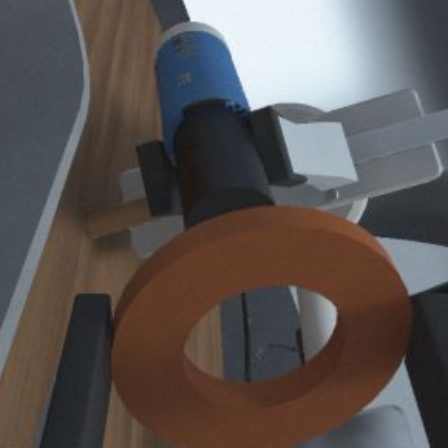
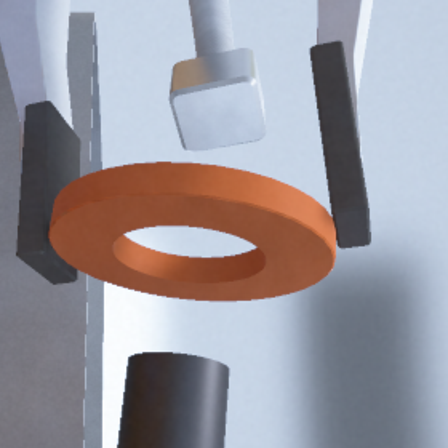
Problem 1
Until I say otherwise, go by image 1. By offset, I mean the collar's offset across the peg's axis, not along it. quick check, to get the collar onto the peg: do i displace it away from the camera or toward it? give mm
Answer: toward the camera, 7.2 mm
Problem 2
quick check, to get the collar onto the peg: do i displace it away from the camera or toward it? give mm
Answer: toward the camera, 7.2 mm
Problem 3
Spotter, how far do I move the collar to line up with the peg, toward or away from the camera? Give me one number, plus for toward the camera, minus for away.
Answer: +7.2 mm
